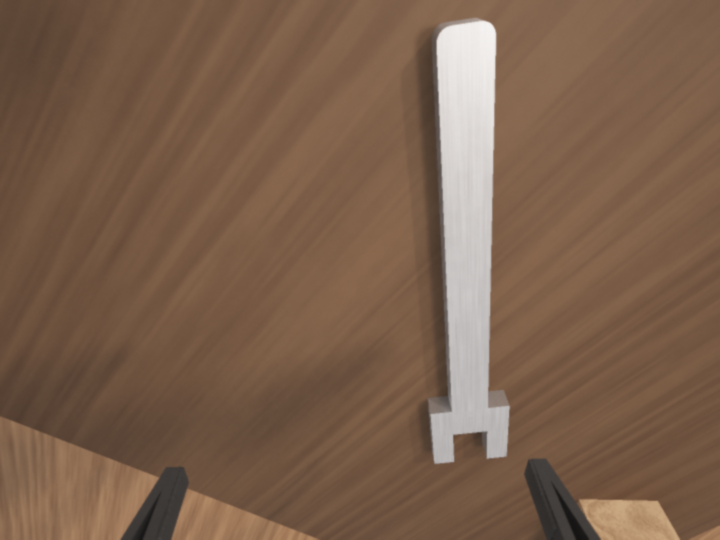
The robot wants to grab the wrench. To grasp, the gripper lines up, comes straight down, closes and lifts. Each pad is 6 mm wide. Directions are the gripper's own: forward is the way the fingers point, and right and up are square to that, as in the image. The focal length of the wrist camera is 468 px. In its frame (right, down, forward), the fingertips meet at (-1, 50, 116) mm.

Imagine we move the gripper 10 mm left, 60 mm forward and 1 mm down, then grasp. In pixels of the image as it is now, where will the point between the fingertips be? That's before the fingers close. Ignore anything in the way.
(327, 320)

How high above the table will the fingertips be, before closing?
5 mm

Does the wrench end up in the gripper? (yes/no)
no

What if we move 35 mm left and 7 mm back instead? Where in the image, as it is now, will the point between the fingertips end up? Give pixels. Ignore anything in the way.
(207, 500)

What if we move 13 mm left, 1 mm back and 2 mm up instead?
(304, 470)

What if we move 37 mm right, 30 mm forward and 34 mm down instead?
(464, 448)
